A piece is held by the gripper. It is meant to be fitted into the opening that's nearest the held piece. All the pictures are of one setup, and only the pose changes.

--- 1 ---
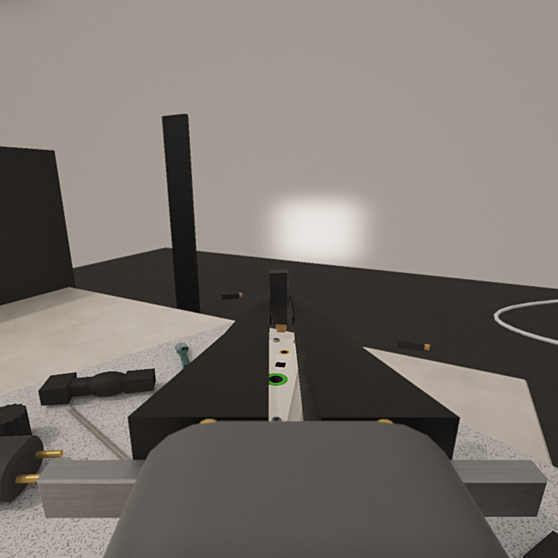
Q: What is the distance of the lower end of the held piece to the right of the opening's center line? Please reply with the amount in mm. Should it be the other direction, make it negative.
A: 0.4
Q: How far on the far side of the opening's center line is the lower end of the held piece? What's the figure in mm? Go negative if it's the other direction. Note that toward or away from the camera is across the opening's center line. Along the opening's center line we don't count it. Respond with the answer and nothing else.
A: -2.9
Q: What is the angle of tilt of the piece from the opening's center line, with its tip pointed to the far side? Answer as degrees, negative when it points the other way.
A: -4
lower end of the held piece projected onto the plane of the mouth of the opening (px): [281, 367]
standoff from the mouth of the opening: 21.4 mm

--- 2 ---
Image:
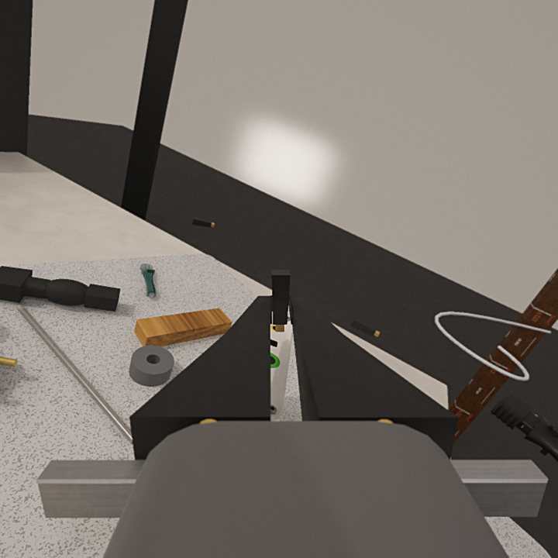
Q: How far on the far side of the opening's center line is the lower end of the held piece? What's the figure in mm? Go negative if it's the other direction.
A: -4.2
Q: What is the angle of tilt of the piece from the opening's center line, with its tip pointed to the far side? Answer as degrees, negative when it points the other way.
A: -5
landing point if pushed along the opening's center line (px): [272, 347]
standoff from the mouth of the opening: 12.3 mm

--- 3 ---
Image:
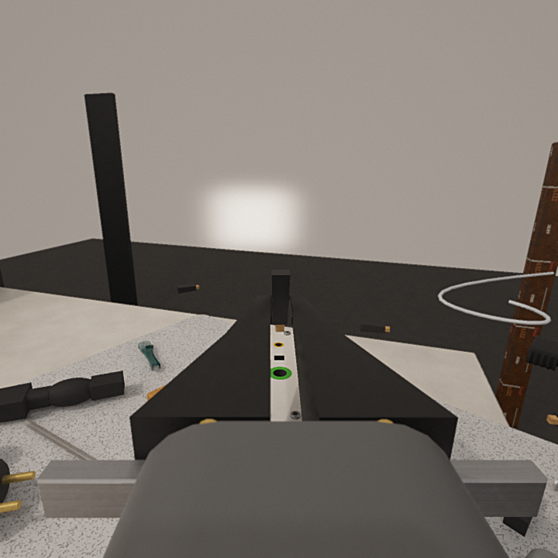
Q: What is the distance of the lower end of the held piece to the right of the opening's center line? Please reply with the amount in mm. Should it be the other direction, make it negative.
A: 0.0
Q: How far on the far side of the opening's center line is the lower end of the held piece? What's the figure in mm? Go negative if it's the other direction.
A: 0.0
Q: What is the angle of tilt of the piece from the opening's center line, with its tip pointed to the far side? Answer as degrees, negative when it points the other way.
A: 0
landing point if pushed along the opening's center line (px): [279, 357]
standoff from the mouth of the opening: 16.7 mm

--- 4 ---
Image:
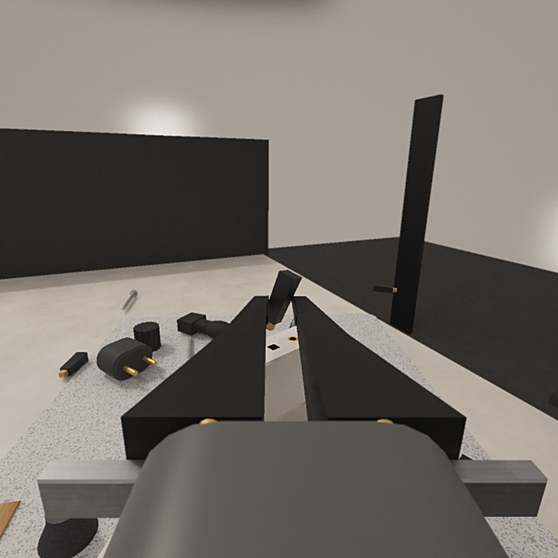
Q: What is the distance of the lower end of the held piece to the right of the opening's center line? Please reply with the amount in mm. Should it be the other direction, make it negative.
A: -2.7
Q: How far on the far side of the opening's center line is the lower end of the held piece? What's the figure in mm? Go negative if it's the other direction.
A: -4.1
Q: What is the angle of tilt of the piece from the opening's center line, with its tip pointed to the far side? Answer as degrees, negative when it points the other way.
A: 0
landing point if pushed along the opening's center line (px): [268, 350]
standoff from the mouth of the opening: 13.4 mm
